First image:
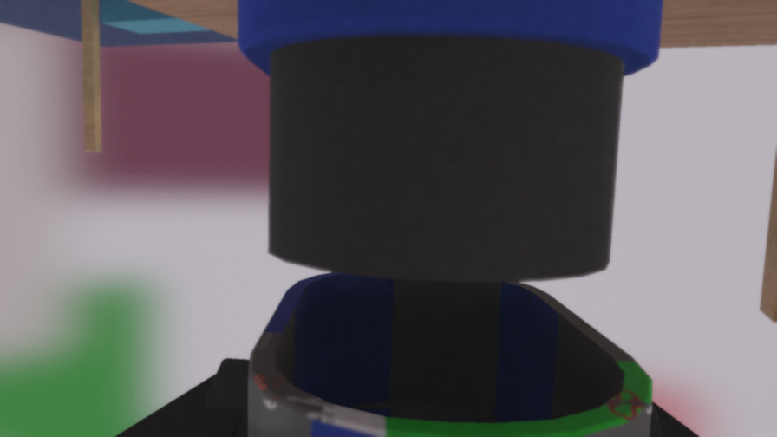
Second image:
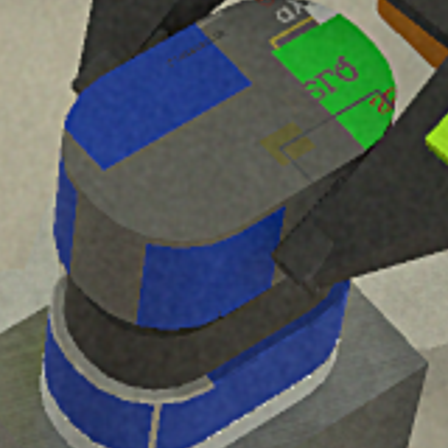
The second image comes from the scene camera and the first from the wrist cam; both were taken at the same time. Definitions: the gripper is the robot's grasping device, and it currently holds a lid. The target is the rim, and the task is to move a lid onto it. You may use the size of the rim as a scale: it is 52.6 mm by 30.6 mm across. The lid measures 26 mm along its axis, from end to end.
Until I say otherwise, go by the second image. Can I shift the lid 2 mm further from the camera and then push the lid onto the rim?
Yes. It's already straight, so go ahead.
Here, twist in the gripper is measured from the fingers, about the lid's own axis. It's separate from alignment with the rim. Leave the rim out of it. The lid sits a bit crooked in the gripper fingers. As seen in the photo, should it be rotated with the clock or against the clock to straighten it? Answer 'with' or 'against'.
against
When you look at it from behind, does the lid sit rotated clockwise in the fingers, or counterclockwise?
clockwise
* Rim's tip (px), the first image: (421, 231)
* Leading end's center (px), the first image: (430, 316)
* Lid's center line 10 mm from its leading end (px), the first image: (427, 398)
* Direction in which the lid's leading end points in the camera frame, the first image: [0.03, -0.99, -0.11]
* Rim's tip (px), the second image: (209, 231)
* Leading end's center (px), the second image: (215, 206)
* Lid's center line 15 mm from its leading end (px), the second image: (223, 155)
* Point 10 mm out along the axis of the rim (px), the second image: (215, 198)
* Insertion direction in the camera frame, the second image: [-0.01, 0.60, 0.80]
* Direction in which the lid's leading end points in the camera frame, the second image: [-0.01, 0.60, 0.80]
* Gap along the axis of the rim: 10 mm
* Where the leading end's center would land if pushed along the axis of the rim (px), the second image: (210, 240)
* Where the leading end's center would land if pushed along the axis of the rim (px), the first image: (434, 230)
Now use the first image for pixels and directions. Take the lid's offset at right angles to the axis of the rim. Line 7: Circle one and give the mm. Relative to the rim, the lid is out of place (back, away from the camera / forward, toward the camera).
Back, away from the camera, 1 mm
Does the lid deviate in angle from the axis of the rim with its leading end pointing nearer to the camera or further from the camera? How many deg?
0 deg
